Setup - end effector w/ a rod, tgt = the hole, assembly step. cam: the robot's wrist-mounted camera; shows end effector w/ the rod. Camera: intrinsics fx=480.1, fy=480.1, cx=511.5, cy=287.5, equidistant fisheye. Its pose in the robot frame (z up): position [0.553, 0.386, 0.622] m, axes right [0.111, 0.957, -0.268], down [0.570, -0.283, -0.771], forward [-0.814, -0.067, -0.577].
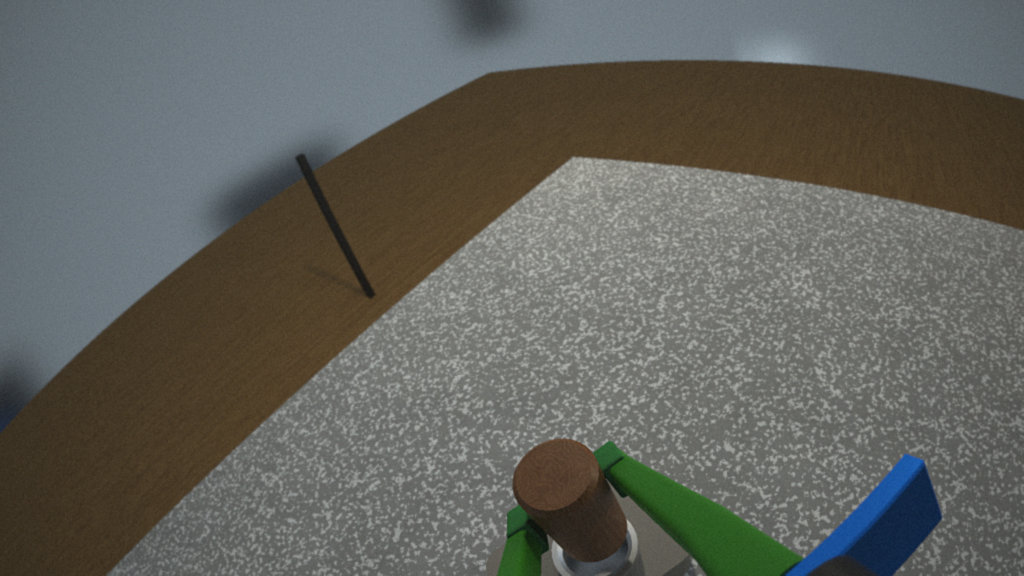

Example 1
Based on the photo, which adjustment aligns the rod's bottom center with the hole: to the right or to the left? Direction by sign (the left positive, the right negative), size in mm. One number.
+2.1
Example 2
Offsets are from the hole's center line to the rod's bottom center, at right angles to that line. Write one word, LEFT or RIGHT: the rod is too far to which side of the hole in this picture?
RIGHT
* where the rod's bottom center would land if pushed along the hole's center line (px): (598, 545)
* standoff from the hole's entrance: 17.9 mm
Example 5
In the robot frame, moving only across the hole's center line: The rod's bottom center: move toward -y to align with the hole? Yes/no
yes
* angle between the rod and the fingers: 52°
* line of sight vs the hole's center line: 22°
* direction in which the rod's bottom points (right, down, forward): [0.36, 0.71, 0.60]
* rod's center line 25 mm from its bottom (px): (579, 511)
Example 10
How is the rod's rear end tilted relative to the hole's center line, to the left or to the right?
left
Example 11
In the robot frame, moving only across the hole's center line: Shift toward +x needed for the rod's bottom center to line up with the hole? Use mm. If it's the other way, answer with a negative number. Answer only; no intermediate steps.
-0.1
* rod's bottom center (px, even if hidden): (593, 531)
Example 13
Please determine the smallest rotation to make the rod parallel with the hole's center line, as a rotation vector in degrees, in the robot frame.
[-6, -2, 0]
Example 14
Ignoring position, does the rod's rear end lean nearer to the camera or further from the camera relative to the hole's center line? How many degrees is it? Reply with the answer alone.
2° nearer
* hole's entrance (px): (594, 546)
